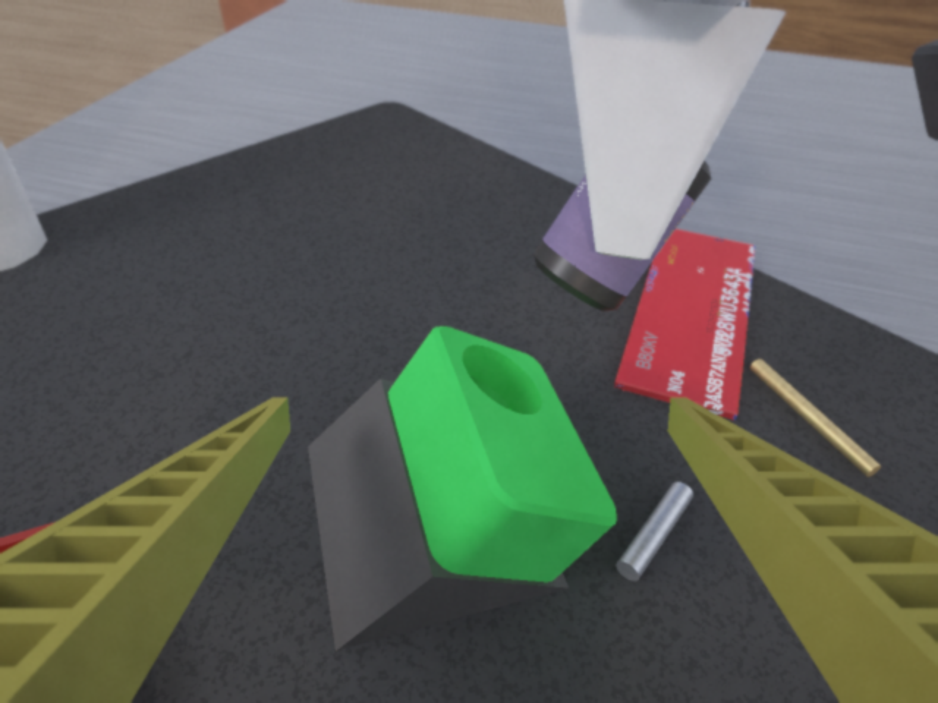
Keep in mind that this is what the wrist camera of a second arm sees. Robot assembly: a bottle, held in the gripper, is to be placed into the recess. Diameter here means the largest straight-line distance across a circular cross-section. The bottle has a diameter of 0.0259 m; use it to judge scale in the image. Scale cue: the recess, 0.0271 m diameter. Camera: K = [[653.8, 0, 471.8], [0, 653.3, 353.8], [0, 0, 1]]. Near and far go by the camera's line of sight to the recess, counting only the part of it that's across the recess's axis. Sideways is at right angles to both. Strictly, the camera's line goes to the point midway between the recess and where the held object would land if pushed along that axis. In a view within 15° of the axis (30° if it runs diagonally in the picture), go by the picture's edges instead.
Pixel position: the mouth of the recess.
(502, 378)

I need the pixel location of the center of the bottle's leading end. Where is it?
(571, 286)

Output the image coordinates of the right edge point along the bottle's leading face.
(606, 310)

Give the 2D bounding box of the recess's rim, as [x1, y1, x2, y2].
[462, 345, 541, 414]

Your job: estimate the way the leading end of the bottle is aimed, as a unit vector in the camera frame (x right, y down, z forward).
[-0.53, 0.80, 0.30]

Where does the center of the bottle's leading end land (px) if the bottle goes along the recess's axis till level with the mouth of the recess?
(499, 374)

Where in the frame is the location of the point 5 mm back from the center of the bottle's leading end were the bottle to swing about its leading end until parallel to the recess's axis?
(583, 272)

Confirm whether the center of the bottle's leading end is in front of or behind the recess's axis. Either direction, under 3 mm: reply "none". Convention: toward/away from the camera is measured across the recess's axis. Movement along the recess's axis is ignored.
none

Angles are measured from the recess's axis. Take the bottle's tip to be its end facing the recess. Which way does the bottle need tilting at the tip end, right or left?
Left

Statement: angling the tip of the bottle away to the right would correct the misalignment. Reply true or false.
false

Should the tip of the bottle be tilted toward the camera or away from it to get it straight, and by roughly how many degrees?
Away from the camera, 9°

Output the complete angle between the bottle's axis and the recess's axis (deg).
10°
